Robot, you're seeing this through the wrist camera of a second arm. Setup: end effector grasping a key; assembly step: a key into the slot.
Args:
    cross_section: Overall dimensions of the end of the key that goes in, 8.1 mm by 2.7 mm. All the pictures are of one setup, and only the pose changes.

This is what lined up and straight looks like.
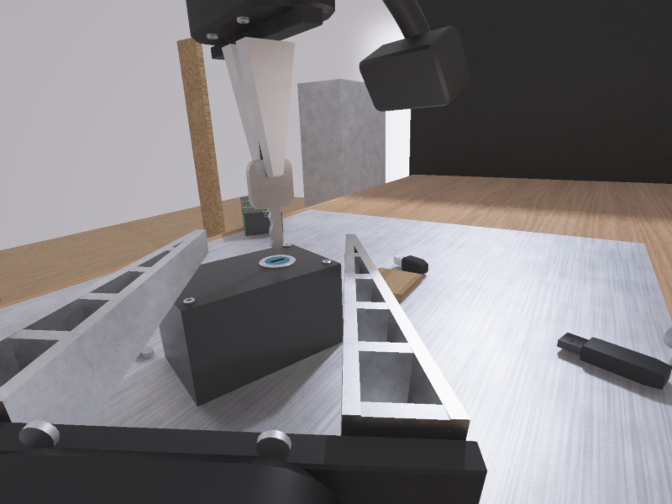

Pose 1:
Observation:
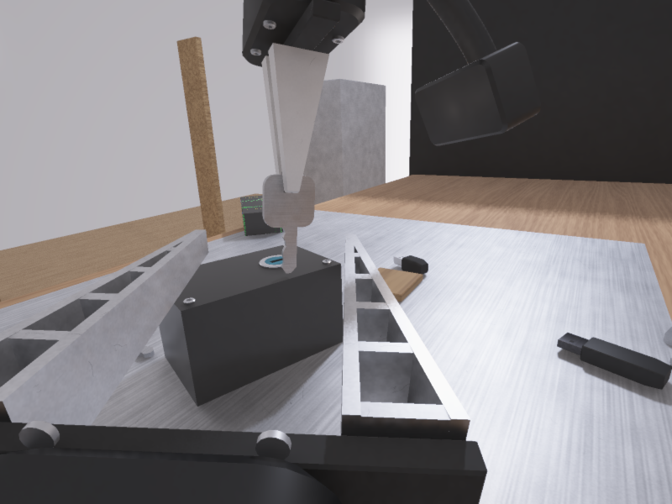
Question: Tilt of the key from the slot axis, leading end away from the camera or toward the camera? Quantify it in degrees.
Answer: Toward, 3°
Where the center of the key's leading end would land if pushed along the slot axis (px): (287, 273)
